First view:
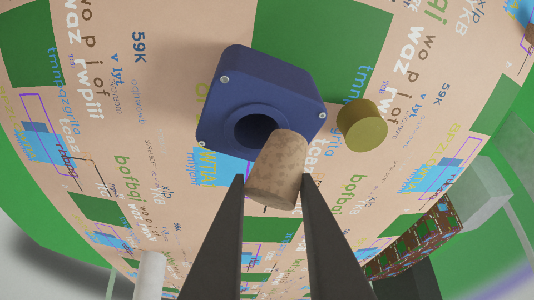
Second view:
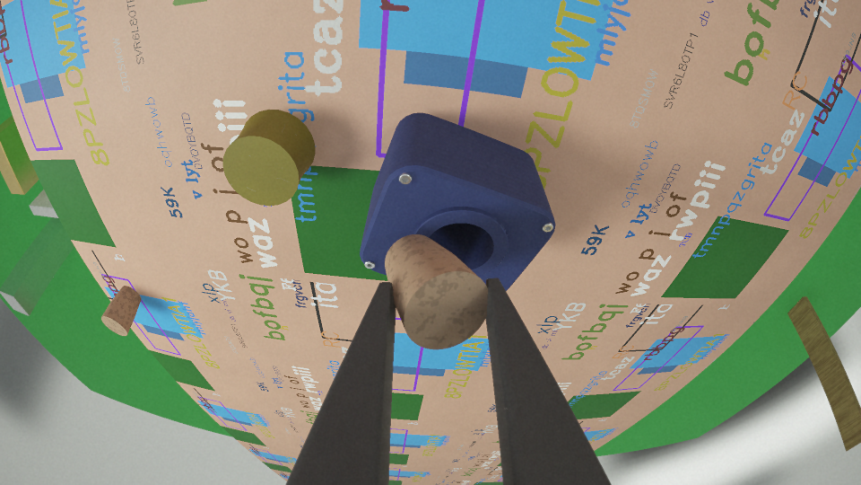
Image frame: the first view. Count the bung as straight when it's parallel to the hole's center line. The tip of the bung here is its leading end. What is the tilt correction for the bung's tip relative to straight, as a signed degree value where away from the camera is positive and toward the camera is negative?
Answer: +17°
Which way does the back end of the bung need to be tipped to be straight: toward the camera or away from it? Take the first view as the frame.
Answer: The back end needs to be tipped toward the camera.
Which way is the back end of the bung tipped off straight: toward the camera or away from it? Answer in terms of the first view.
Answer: The back end is tipped away from the camera.
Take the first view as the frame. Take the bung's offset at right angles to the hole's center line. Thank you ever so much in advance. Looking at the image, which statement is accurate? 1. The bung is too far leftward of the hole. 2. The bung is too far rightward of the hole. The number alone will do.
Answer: 2
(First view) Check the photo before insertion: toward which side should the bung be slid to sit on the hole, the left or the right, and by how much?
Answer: The left, 17 mm
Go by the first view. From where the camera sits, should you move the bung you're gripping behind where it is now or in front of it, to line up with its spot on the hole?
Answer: In front
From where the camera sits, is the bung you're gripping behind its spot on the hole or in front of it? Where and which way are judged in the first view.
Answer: Behind
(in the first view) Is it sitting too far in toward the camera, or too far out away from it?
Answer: Too far out away from it
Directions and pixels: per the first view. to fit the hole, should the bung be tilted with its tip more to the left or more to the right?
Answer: left
